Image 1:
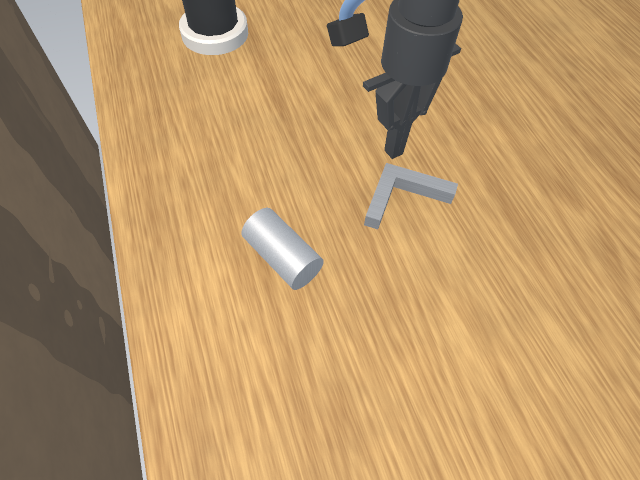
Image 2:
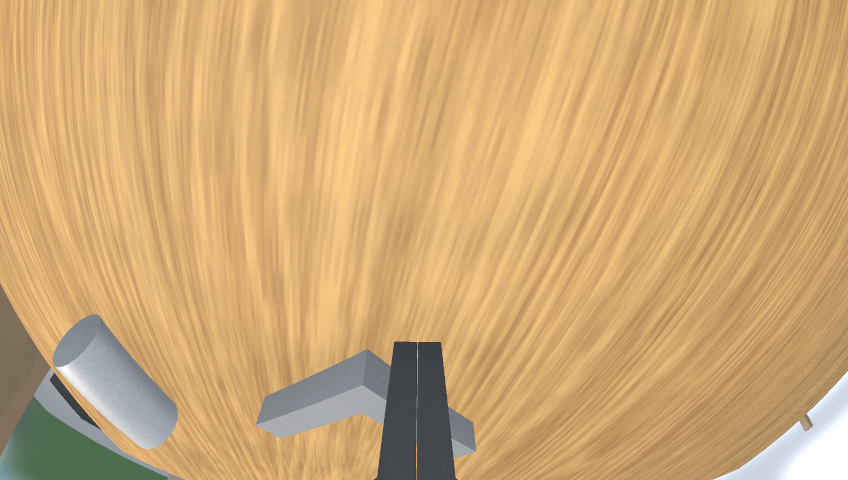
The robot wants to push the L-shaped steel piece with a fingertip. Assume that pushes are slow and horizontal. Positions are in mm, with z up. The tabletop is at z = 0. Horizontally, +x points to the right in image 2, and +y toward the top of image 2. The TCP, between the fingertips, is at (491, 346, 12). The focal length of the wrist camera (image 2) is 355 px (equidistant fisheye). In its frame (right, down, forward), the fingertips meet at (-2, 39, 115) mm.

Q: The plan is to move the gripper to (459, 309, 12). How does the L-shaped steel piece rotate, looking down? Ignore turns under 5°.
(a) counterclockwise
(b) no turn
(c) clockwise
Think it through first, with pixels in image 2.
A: The push goes from (417, 356) to (343, 407).
In image 2, it goes mostly left.
The center of mass is at (367, 411). Projected to the push's height, it's at (366, 417).
The push's line passes above the center of mass.
Pushing left, above the center of mass, turns it counterclockwise.
Answer: a

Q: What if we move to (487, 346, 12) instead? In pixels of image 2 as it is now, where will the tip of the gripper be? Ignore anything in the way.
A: (404, 356)
